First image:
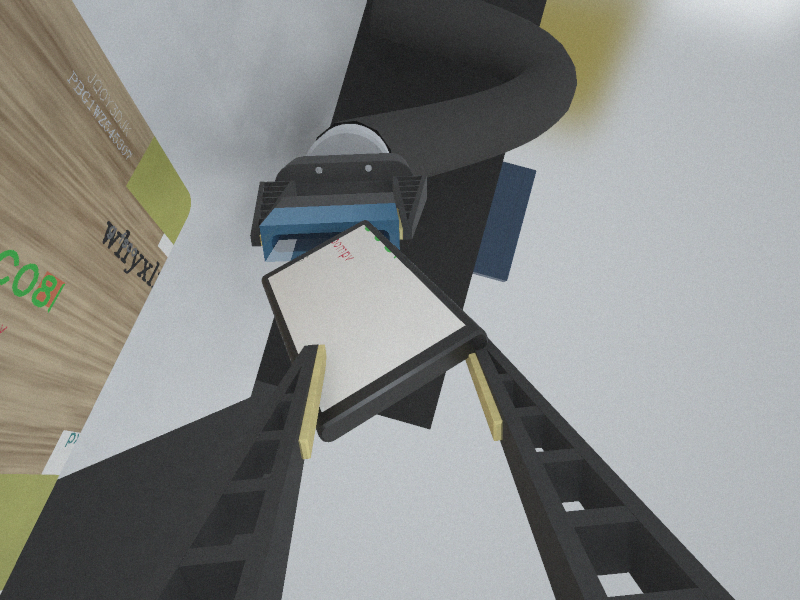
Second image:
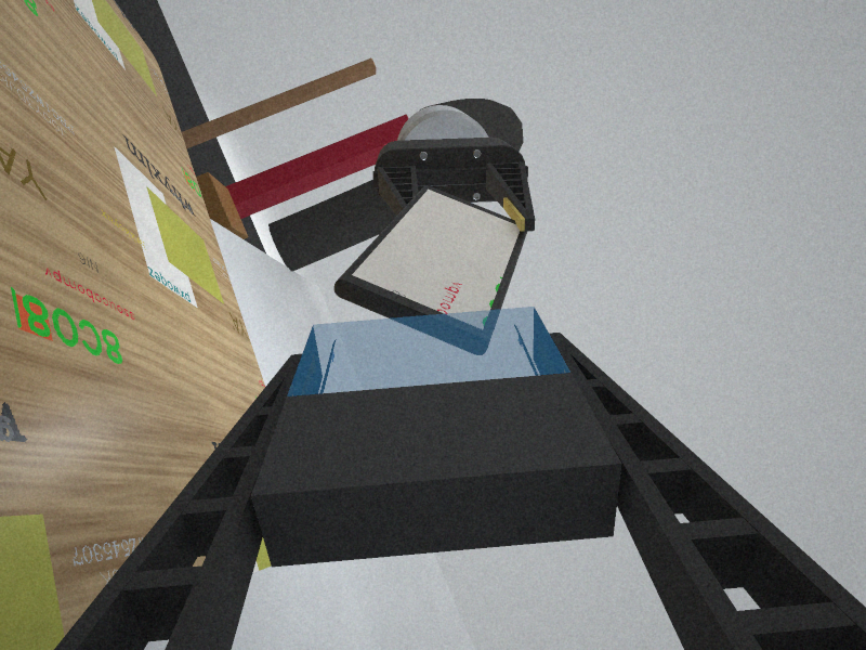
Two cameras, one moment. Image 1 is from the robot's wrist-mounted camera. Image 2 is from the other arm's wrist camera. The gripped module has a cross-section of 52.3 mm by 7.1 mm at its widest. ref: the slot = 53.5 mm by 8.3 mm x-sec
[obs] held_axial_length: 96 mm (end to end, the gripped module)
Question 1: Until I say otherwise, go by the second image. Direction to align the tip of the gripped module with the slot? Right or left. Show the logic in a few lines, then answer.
Tip at [408, 318], slot at [426, 342]
Gap along the axis ≈ 15.2 mm
Pushed straight in, it lands at [409, 341]
Its miss has a component of 16.6 px left
Scale that way ≈ 3.48 px/mm
Offset = 16.6 / 3.48 = 4.8 mm
Answer: Right
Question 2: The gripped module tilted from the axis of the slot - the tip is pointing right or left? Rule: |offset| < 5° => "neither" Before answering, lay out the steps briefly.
Tip at [408, 318]
50 mm back along its center line: [449, 252]
If it were straight, that would be at [407, 266]
The difference has a component of 41.6 px right
At about 2.53 px/mm, that's 41.6 / 2.53 = 16.4 mm
Its rear end leans asin(16.4 / 50) = 19° that way, so its tip points left
Answer: Left
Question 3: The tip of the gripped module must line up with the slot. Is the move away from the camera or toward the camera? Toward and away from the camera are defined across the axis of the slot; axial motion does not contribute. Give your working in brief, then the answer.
Tip at [408, 318], slot at [426, 342]
Gap along the axis ≈ 15.2 mm
Pushed straight in, it lands at [409, 341]
Its miss has a component of 1.9 px toward the camera
Scale that way ≈ 3.09 px/mm
Offset = 1.9 / 3.09 = 0.6 mm
Answer: Away
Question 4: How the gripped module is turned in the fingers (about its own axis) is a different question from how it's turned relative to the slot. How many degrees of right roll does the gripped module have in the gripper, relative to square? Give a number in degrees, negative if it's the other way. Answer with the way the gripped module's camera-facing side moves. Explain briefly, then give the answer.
Across its tip, its midline runs from [336, 288] to [483, 350]
Square in the fingers, that would run from [335, 308] to [488, 329]
So it's rolled about 18° right
Answer: 18
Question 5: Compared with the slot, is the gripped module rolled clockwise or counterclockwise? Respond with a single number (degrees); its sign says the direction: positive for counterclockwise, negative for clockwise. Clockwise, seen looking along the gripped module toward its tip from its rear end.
22
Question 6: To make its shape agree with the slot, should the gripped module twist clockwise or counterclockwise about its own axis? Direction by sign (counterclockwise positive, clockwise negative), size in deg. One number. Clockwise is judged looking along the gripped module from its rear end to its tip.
-22
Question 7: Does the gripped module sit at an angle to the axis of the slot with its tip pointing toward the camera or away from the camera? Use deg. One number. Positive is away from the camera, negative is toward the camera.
7
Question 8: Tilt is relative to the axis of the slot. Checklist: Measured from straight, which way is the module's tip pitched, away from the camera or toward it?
The tip is pitched 7° away from the camera.
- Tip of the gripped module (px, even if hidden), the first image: [317, 253]
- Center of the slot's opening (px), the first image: [331, 241]
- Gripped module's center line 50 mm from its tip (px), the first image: [353, 307]
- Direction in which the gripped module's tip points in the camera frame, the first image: [-0.39, -0.45, 0.81]
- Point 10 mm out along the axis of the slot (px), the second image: [424, 327]
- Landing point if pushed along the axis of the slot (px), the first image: [320, 243]
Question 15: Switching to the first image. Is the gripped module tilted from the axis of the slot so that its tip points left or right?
Left
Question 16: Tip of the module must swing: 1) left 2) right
2
